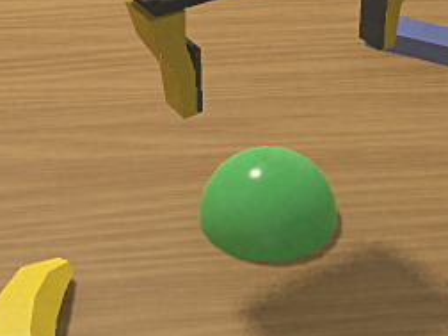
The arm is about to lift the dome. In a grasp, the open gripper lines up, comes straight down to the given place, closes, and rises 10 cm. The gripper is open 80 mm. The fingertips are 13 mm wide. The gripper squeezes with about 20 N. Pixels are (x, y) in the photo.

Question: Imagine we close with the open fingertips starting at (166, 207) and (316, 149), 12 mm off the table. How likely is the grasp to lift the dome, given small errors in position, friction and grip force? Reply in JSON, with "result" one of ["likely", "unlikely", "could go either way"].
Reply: {"result": "could go either way"}
